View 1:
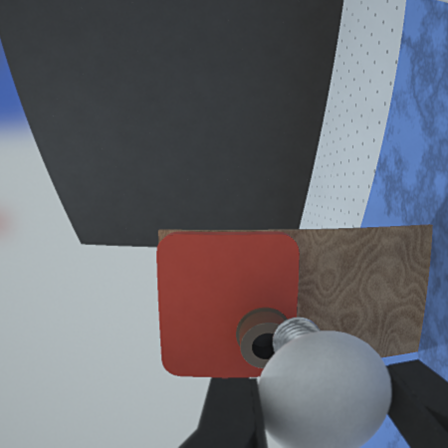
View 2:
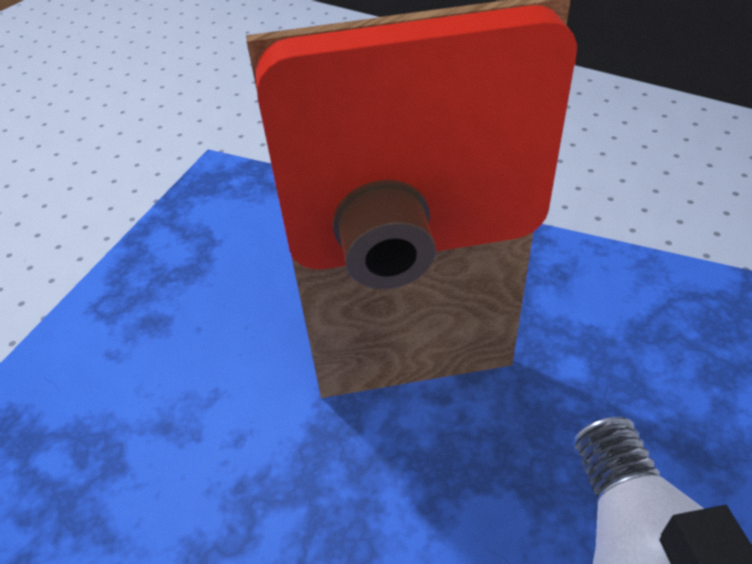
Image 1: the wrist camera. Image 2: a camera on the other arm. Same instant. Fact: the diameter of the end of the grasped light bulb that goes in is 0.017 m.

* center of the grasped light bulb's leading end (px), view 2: (602, 433)
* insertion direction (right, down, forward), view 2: [-0.16, -0.71, 0.68]
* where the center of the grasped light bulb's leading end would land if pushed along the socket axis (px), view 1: (269, 278)
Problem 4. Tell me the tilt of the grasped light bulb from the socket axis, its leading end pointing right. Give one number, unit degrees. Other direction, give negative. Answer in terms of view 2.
-1.5
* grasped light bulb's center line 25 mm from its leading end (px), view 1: (312, 372)
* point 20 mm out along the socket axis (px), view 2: (402, 301)
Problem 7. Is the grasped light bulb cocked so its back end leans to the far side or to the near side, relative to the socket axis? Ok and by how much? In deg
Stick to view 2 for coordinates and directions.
0.8° to the far side
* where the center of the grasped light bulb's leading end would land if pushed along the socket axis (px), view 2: (513, 239)
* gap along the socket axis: 76.2 mm
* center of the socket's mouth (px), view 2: (391, 258)
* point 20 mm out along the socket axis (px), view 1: (271, 363)
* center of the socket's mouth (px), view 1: (267, 346)
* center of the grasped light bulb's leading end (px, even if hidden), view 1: (296, 338)
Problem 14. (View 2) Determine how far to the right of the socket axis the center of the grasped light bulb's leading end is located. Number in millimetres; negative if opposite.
40.7
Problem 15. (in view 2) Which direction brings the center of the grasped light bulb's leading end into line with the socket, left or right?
left
